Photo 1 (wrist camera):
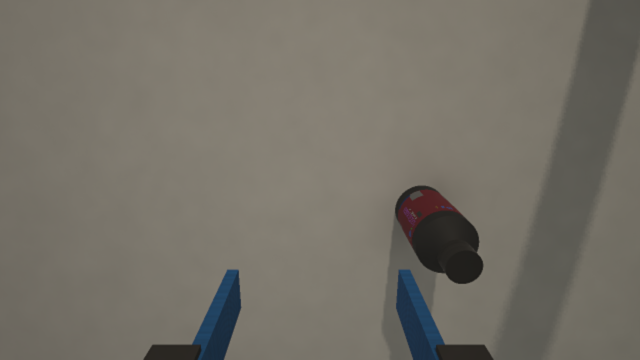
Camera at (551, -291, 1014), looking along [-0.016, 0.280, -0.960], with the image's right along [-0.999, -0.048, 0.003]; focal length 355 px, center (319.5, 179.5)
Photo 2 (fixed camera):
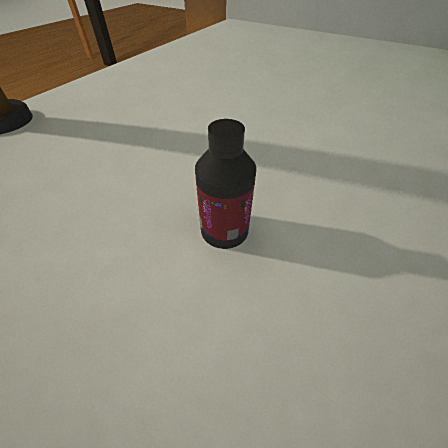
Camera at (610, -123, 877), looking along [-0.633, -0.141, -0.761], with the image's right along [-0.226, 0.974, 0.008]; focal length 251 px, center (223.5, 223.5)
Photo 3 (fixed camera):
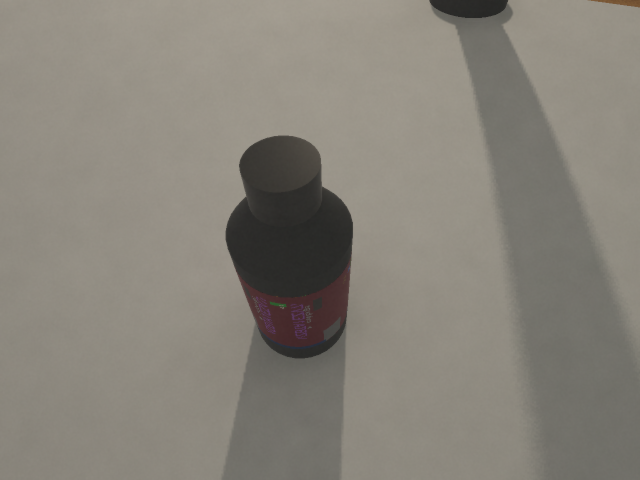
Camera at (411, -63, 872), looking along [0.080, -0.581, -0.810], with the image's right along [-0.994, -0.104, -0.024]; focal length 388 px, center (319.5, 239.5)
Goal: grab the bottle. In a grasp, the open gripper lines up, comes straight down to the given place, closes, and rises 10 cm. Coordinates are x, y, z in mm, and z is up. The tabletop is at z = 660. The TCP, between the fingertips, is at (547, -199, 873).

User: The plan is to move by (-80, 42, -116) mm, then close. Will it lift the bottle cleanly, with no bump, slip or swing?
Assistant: No.

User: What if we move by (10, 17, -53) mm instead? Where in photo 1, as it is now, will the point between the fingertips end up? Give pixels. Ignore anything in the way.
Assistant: (301, 261)

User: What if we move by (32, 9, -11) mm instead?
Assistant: (252, 287)

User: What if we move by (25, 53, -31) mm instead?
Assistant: (271, 334)

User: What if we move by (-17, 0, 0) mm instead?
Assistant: (355, 288)
